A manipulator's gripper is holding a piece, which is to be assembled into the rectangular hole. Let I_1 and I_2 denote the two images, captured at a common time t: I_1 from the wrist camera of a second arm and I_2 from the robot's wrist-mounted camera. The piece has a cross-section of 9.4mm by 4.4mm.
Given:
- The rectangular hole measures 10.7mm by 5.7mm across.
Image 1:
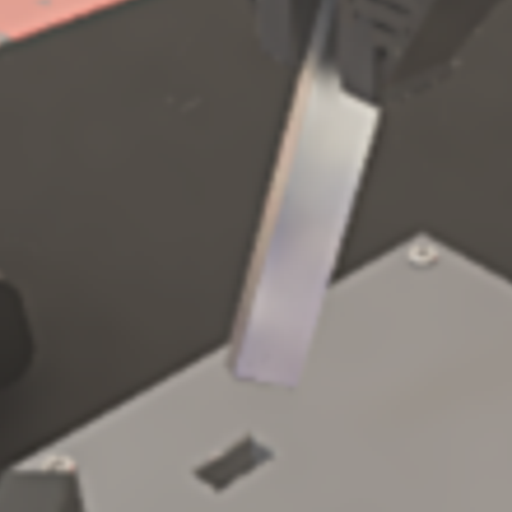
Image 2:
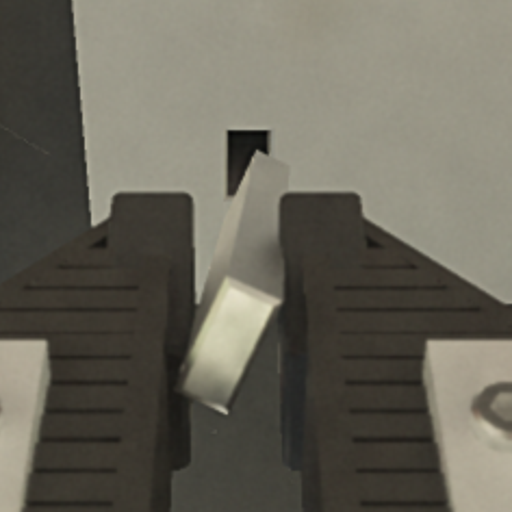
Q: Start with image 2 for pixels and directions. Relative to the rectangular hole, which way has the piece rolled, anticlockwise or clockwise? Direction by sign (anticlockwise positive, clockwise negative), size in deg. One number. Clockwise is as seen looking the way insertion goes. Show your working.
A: Across its tip, its midline runs from (244, 186) to (269, 197)
Matched to the rectangular hole, that would run from (242, 191) to (270, 192)
So it's rolled about 24° clockwise
=> -24

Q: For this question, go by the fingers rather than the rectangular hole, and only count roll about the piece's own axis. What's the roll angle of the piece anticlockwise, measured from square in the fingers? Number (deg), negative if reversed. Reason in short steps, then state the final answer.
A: Across its tip, its midline runs from (244, 186) to (269, 197)
Square in the fingers, that would run from (242, 191) to (270, 192)
So it's rolled about 24° clockwise
=> -24

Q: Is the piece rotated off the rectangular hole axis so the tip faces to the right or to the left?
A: right

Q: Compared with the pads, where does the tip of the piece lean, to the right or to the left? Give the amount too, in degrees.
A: 3° right

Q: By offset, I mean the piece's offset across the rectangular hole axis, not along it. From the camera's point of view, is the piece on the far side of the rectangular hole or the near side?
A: The near side

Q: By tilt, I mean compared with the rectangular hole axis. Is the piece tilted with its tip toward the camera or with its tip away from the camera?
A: It's tilted 28° with its tip away from the camera.

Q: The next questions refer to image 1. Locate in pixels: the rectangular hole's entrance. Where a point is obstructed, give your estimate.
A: (234, 461)

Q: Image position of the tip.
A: (259, 379)

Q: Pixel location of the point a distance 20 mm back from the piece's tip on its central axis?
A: (298, 240)

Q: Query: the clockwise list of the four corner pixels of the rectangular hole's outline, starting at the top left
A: (192, 470), (249, 434), (275, 453), (217, 490)

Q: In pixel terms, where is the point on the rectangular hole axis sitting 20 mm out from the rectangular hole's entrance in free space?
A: (219, 351)

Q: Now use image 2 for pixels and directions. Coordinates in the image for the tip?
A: (256, 192)

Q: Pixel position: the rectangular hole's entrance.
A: (248, 165)

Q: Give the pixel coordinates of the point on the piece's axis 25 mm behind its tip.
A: (249, 231)

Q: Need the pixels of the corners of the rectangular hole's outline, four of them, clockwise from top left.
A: (226, 131), (271, 131), (269, 197), (226, 197)

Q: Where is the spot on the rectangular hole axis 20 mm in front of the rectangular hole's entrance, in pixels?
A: (249, 264)

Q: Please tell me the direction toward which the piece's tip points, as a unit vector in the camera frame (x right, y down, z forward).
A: [0.05, -0.20, 0.98]

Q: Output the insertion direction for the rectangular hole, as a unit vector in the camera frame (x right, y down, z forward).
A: [0.00, -0.64, 0.77]

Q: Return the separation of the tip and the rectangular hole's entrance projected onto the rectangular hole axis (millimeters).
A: 12.7

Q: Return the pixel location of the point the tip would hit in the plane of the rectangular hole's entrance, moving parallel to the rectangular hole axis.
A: (255, 131)

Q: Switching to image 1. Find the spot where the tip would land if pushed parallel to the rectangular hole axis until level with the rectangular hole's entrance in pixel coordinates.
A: (266, 446)
